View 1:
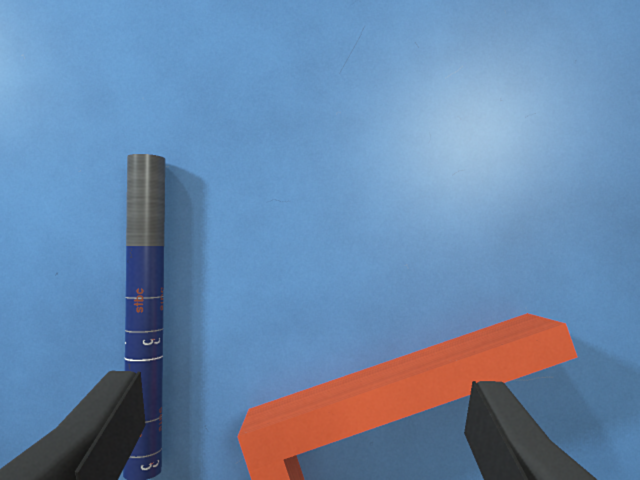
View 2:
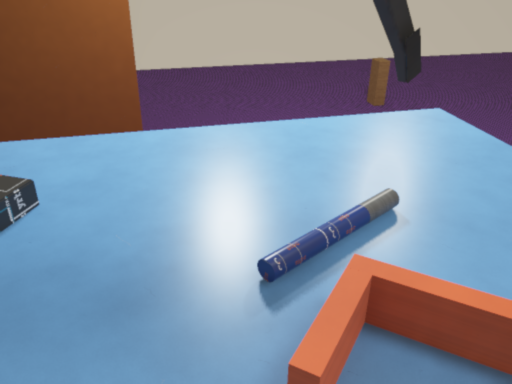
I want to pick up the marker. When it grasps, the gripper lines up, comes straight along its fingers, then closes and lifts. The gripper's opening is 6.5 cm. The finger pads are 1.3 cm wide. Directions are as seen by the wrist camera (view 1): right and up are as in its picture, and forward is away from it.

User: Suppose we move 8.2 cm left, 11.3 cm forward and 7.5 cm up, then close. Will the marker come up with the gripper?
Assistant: No.

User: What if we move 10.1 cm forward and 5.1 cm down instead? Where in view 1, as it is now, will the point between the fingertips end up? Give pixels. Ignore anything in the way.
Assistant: (313, 442)

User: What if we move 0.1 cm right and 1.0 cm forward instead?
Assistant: (313, 387)

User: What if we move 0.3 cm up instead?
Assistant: (306, 389)

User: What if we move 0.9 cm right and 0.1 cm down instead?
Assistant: (349, 408)
